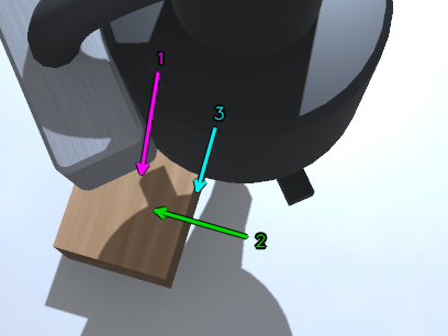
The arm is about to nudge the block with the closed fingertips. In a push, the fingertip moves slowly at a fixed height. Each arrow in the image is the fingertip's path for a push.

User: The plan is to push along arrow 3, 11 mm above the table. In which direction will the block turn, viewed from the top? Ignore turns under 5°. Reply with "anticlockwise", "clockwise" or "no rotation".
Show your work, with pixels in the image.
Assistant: The push goes from [214, 128] to [197, 190].
In the image, it goes mostly down.
The center of mass is at [134, 205].
The push's line passes right of the center of mass.
Pushing down, right of the center of mass, turns it clockwise.
Answer: clockwise
